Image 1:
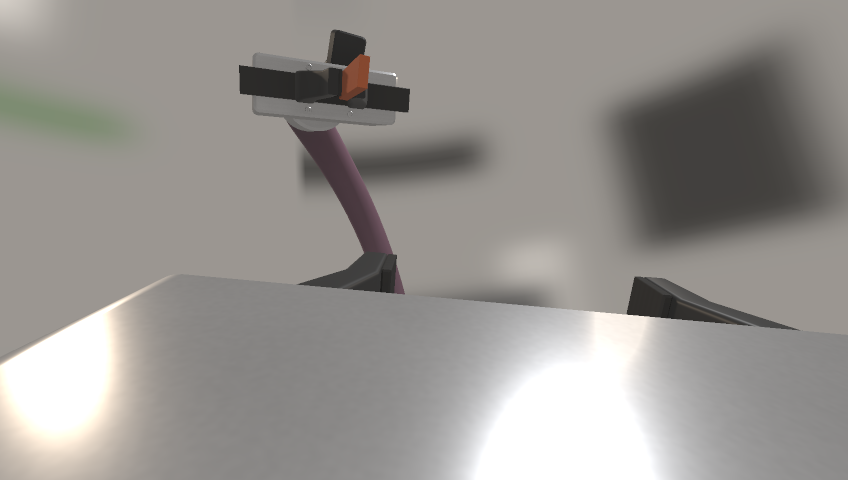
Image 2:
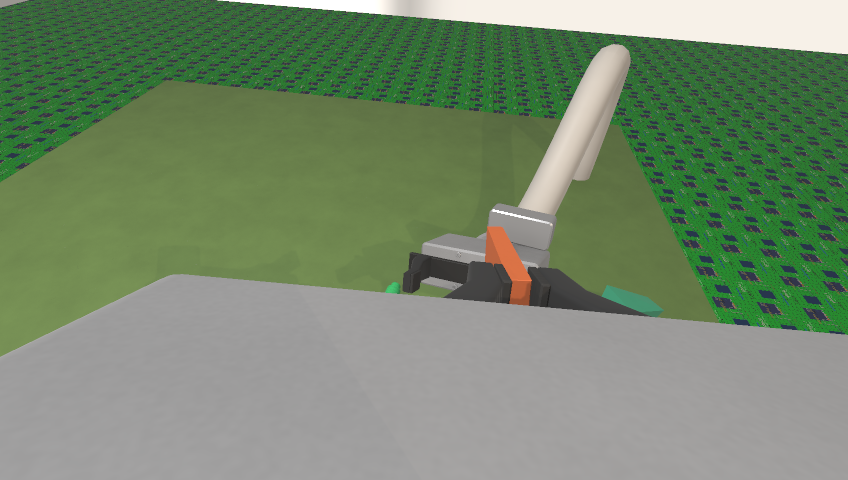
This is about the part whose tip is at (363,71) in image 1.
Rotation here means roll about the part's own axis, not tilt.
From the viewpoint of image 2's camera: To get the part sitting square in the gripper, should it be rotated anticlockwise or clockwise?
Clockwise

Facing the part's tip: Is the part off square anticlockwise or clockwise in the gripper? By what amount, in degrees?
Clockwise, 4°

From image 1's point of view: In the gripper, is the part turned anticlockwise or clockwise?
Clockwise

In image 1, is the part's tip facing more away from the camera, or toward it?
Toward
